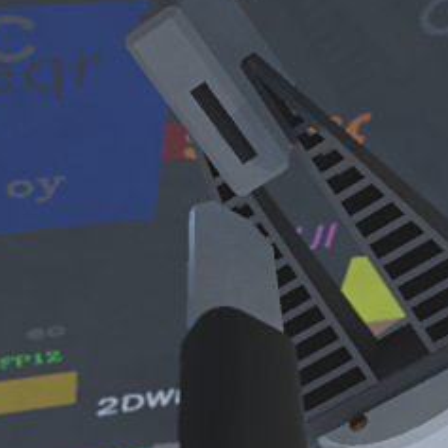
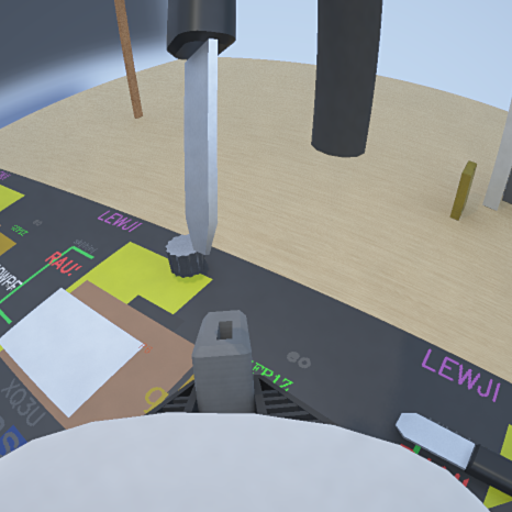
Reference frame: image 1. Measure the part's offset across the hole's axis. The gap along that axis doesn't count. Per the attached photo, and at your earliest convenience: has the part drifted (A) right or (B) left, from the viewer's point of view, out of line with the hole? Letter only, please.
A

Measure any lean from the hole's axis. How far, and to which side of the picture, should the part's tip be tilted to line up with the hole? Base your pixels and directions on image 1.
7° to the right

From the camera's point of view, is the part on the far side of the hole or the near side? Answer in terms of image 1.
The far side

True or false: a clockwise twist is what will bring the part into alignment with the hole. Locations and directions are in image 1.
True
